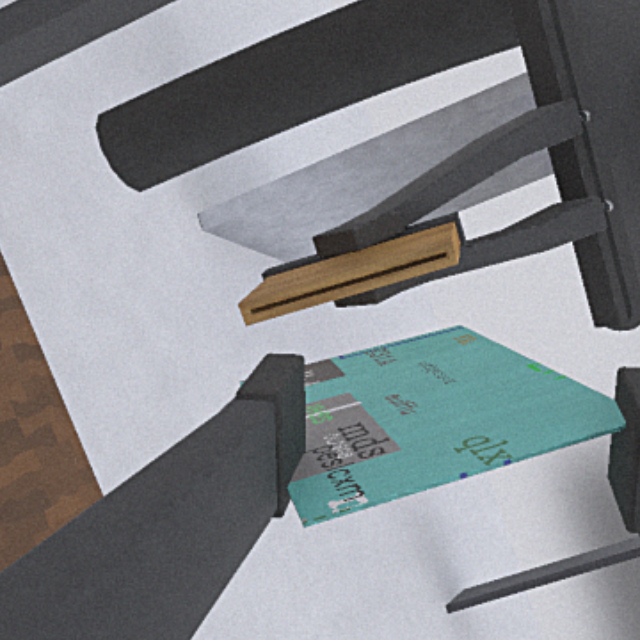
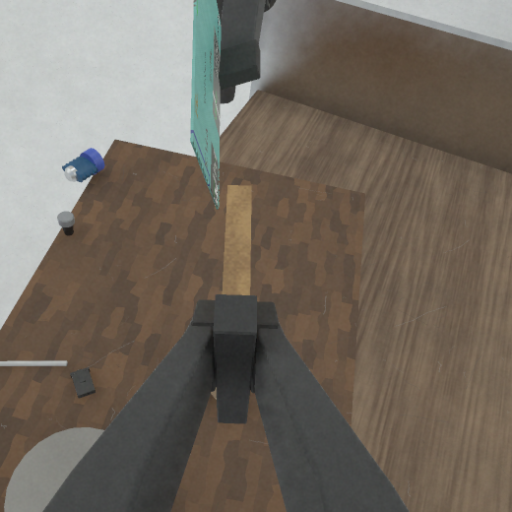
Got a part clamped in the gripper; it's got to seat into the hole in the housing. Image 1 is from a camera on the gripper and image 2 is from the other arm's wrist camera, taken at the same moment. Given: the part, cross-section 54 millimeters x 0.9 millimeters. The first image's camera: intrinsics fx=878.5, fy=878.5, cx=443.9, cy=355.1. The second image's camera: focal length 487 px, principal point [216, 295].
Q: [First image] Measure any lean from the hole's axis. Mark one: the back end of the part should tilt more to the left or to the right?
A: left
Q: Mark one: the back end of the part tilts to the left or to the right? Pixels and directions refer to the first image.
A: right
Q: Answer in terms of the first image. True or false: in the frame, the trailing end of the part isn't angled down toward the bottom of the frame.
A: True
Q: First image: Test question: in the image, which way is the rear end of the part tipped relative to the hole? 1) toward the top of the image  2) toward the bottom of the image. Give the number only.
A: 1
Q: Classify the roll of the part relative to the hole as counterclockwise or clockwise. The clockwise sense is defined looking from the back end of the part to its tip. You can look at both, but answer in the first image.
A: clockwise
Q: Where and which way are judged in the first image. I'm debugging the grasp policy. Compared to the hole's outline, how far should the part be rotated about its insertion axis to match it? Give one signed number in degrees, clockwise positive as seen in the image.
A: -7°
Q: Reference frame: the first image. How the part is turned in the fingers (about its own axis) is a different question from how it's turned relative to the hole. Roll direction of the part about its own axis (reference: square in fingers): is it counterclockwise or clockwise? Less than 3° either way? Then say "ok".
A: counterclockwise
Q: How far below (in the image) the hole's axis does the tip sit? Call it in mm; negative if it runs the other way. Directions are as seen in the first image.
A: 10.4
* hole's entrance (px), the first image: [346, 284]
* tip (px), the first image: [353, 353]
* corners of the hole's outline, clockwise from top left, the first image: [253, 309], [441, 253], [442, 258], [254, 313]
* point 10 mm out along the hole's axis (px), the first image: [341, 292]
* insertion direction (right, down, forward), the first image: [0.03, -0.28, 0.96]
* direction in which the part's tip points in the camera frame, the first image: [-0.32, -0.20, 0.93]
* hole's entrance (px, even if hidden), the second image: [237, 253]
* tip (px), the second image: [206, 181]
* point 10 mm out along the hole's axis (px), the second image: [238, 228]
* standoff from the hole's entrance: 29.5 mm
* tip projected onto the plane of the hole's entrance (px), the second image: [201, 248]
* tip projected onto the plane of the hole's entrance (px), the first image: [367, 322]
